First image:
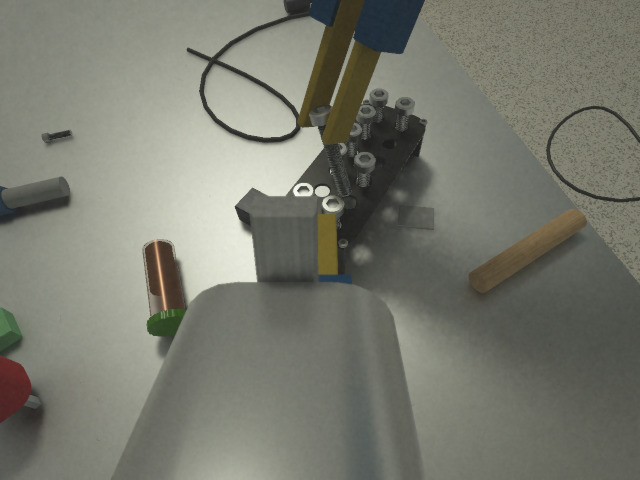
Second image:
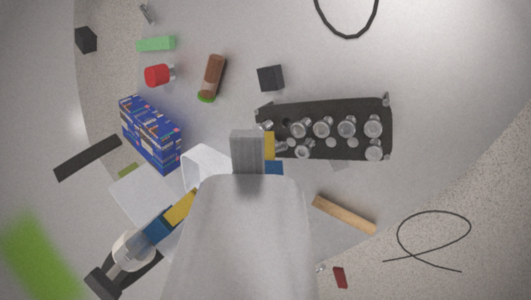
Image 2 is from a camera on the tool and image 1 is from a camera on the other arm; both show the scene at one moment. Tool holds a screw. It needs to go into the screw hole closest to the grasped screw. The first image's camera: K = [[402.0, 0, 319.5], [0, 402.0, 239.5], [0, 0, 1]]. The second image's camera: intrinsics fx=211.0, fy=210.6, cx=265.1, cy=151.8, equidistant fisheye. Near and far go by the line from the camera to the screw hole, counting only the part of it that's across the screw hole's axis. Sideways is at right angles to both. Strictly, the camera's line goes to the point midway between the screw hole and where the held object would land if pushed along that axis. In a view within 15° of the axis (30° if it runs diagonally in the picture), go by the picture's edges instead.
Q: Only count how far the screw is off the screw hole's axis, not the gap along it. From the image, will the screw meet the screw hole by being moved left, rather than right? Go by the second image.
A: No
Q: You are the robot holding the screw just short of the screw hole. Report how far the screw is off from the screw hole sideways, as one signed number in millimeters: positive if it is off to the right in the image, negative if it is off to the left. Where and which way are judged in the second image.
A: -3 mm
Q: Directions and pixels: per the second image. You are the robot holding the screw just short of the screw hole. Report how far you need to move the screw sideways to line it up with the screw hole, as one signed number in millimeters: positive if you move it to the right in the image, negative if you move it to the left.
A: +3 mm
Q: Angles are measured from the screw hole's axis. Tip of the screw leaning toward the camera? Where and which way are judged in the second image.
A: No
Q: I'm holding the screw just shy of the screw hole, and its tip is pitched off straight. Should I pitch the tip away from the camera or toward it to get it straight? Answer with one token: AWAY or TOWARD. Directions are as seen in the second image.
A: TOWARD
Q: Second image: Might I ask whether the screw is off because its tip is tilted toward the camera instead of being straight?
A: No
